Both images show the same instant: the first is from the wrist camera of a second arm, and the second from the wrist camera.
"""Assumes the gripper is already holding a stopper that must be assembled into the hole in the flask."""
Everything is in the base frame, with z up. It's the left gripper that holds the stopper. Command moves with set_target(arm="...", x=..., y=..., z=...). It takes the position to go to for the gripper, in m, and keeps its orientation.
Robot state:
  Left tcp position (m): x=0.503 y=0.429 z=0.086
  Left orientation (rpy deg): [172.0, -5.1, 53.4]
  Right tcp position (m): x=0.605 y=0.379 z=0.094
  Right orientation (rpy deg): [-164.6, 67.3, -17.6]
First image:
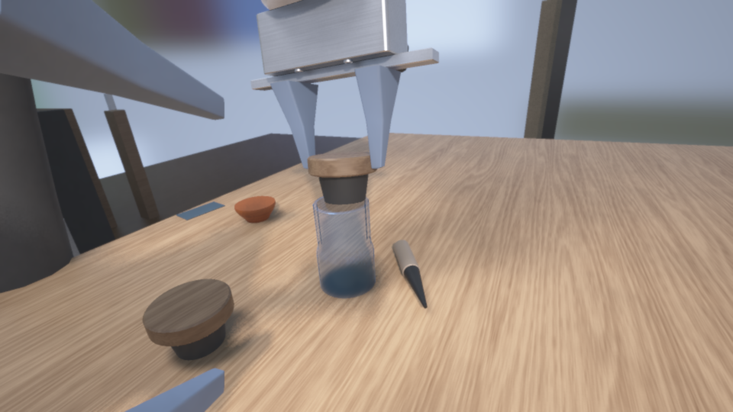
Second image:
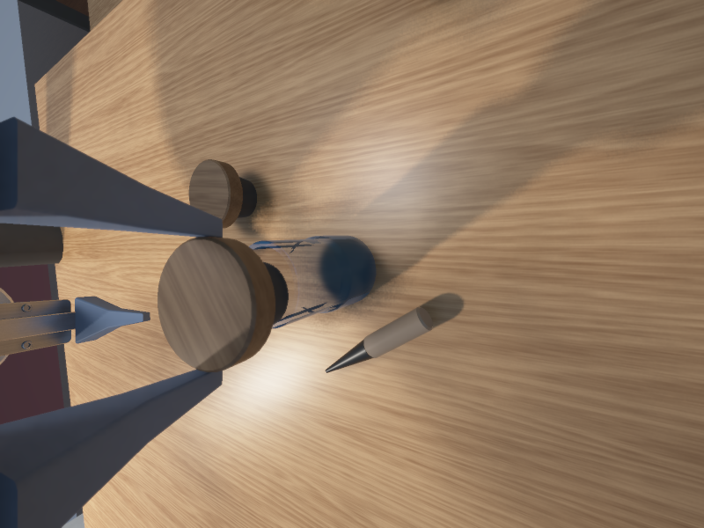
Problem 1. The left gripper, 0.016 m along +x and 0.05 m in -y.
set_target(arm="left", x=0.519, y=0.379, z=0.086)

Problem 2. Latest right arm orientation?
[-164.6, 67.3, -17.6]
